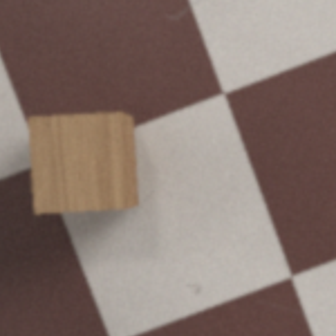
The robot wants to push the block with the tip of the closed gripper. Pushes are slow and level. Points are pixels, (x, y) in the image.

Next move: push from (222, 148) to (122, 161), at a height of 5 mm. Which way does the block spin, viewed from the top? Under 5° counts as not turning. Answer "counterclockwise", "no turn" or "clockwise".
no turn
